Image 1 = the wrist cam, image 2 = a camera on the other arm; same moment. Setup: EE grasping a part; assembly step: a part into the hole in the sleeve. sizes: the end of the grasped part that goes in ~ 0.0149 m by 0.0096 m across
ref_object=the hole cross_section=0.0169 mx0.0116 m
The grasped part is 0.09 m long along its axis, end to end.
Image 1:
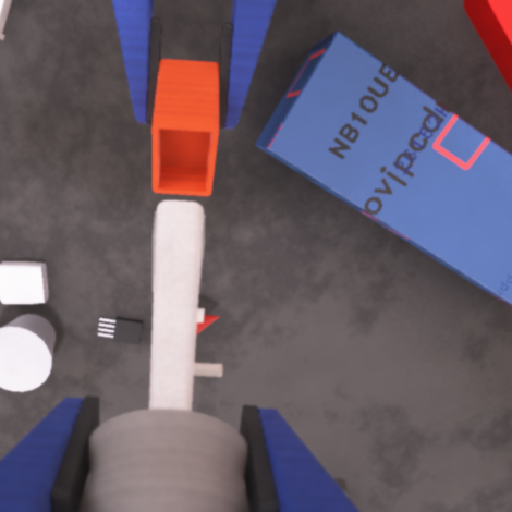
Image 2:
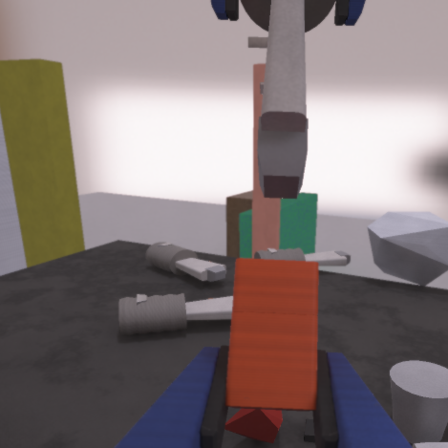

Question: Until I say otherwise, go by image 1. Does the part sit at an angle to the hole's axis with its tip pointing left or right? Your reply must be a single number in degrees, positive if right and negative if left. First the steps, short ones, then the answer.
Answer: Tip at [179, 228]
50 mm back along its center line: [167, 460]
If it were straight, that would be at [163, 469]
The difference has a component of 3.1 px right
At about 6.63 px/mm, that's 3.1 / 6.63 = 0.5 mm
Its rear end leans asin(0.5 / 50) = 1° that way, so its tip points left
So: -1
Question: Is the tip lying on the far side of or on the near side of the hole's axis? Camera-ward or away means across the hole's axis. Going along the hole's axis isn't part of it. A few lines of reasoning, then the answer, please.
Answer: Image 1: tip at [179, 228], hole at [183, 162]
Image 2: tip at [280, 187], hole at [276, 277]
Let g be the gap along the axis, d the offset away from image 1's camera, and s the offset to the right in image 1
s ≈ -0.1 mm
In image 1 it looks 13.0 mm out along the axis: 0.64 g + 0.77 d = 13.0
In image 2 it looks 18.2 mm out along the axis: 0.95 g - 0.3 d = 18.2
Solving: g = 19.4 mm, d = 0.8 mm
So: Far side
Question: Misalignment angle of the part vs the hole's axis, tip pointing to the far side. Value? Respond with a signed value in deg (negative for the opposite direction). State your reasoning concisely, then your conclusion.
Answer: If it were straight, the part would be seen about 47° from end-on
It's seen about 42° from end-on
Its rear end leans 47 - 42 = 5° to the near side, so its tip points to the far side
So: 5
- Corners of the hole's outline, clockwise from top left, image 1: [157, 128], [212, 131], [206, 192], [157, 188]
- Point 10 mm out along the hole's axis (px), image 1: [181, 193]
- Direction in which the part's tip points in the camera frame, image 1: [0.03, -0.80, 0.60]
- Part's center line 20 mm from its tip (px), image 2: [284, 100]
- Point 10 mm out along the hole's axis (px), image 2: [278, 228]
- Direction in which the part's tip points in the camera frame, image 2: [-0.03, 0.98, -0.21]
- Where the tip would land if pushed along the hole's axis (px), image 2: [276, 278]
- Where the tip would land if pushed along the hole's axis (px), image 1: [183, 164]
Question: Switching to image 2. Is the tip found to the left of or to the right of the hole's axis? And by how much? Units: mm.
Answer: 0.1 mm right
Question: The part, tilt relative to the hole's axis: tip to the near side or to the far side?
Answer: Far side
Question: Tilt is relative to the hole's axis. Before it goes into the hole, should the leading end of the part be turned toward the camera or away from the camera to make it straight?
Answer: toward
